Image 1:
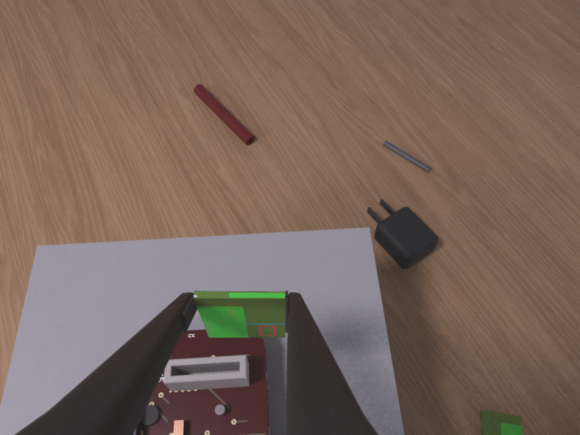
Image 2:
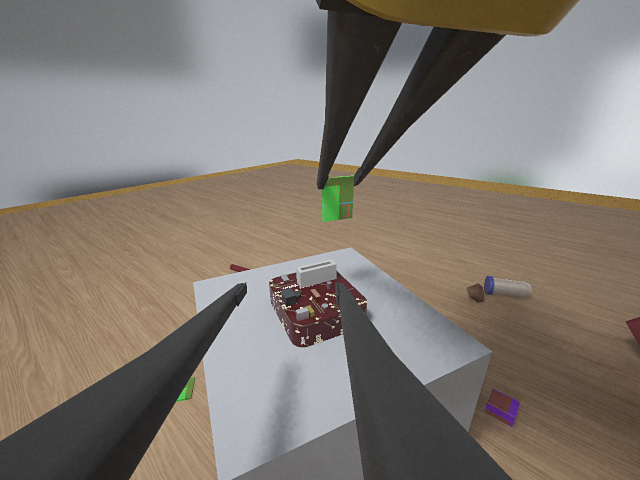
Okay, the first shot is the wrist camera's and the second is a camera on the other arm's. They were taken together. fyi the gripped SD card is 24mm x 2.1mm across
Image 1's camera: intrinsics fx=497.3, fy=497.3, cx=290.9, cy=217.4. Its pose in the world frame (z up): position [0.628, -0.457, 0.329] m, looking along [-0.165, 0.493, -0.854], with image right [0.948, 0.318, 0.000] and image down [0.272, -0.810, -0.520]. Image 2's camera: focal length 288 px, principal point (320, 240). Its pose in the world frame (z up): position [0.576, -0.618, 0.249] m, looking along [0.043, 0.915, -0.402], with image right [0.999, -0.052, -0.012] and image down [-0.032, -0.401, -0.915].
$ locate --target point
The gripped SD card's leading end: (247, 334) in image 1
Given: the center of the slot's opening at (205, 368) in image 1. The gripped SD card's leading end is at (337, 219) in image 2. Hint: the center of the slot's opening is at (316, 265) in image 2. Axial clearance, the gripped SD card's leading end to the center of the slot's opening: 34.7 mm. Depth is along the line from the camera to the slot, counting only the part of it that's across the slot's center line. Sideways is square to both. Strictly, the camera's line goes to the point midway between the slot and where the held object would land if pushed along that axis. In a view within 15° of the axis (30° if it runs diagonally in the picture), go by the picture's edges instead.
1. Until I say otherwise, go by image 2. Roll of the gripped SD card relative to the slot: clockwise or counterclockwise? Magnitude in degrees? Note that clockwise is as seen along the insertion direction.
clockwise, 4 deg
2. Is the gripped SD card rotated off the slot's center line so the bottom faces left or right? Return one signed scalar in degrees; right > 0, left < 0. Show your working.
Bottom at (337, 219)
30 mm back along its center line: (338, 179)
If it were straight, that would be at (338, 179)
The difference has a component of 0.3 px right
At about 1.4 px/mm, that's 0.3 / 1.4 = 0.2 mm
Its tail end leans asin(0.2 / 30) = 0° that way
Answer: 0
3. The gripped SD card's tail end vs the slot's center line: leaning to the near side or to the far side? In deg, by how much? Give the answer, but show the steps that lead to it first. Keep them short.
If it were straight, the gripped SD card would be seen about 70° from end-on
It's seen about 71° from end-on
Its tail end leans 71 - 70 = 1° to the far side, so its bottom points to the near side
Answer: far side, 1 deg
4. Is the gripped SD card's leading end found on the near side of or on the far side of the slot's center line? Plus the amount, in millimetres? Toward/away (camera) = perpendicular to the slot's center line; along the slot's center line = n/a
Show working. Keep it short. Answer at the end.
Image 2: bottom at (337, 219), slot at (316, 265)
Image 1: bottom at (247, 334), slot at (205, 368)
Let g be the gap along the axis, d the offset away from image 2's camera, and s the offset to the right in image 2
s ≈ 16.1 mm
In image 2 it looks 34.2 mm out along the axis: 0.88 g + 0.48 d - 0.02 s = 34.2
In image 1 it looks 16.1 mm across the axis (right is positive): 0.83 d + 0.56 s = 16.1
Solving: g = 34.6 mm, d = 8.5 mm
Answer: far side, 8.5 mm
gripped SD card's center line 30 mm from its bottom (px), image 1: (240, 297)
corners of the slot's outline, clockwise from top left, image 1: (171, 365), (239, 361), (239, 371), (170, 375)
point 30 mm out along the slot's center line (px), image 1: (191, 344)
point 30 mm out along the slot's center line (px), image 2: (315, 229)
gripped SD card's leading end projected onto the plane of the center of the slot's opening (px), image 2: (336, 260)
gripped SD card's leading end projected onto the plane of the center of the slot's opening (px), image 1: (254, 364)
